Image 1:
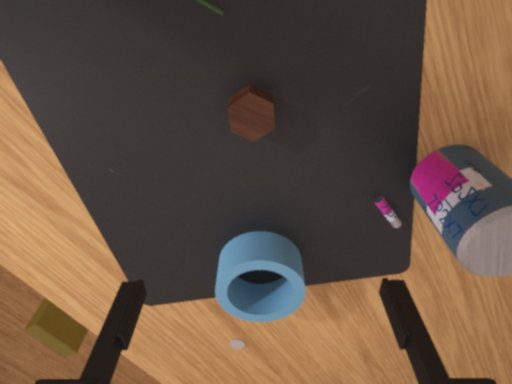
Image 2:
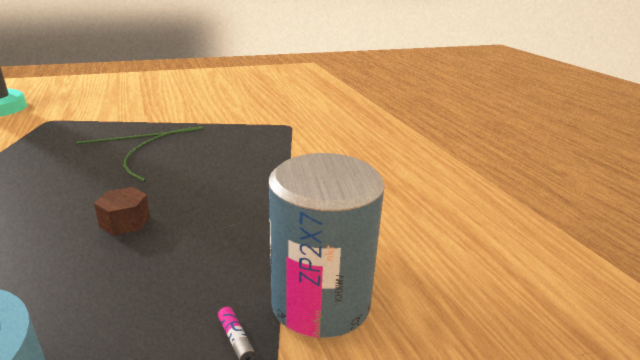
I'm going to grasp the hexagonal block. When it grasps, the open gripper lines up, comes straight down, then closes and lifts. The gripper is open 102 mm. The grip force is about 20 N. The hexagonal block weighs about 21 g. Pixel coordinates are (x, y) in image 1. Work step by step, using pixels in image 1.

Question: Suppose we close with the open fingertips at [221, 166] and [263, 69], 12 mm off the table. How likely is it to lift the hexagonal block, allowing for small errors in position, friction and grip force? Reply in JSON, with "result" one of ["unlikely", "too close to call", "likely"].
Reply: Way in: clear.
The fingers overlap it by 13 mm from their tips.
Width at the pads: 39 mm
Once gripped, the pads press on it head-on.
Weight: about 21 g
Center of mass: [251, 113], 6 mm horizontally from the middle of where it's gripped
The pads can hold that.
Answer: {"result": "likely"}
